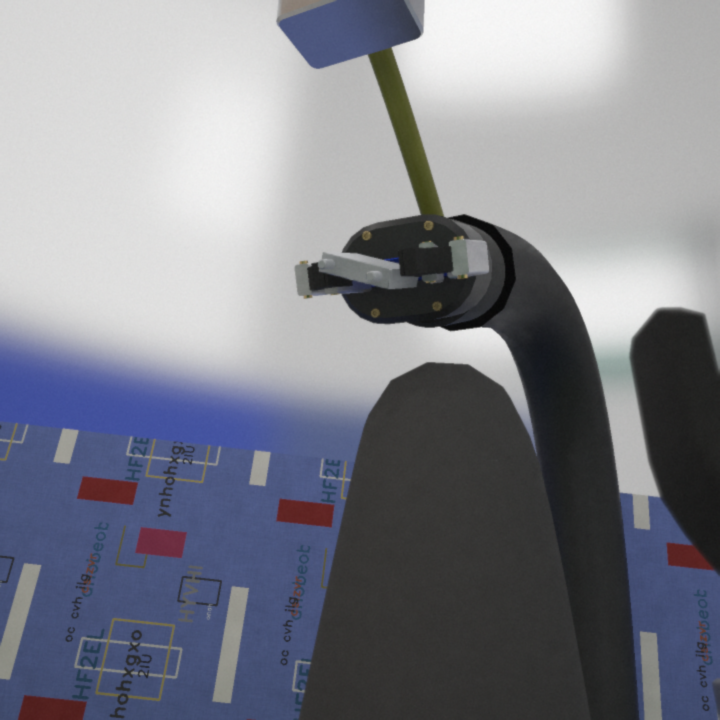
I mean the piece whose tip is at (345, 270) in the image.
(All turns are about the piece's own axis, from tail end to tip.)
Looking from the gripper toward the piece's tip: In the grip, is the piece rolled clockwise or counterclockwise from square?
counterclockwise

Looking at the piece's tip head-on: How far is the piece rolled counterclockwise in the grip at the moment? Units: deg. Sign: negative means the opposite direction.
-20

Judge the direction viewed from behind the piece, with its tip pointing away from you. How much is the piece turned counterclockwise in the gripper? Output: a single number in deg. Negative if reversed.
+20

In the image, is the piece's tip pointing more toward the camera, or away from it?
toward
